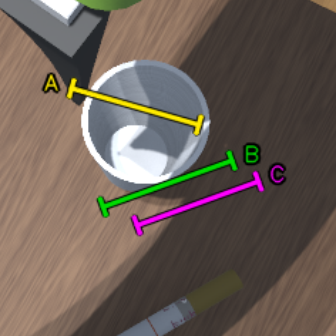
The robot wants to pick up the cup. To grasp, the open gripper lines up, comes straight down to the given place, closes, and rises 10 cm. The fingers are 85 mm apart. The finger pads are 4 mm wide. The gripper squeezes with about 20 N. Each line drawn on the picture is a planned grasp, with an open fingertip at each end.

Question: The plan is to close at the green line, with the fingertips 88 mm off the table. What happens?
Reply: It slips out as the fingers close.
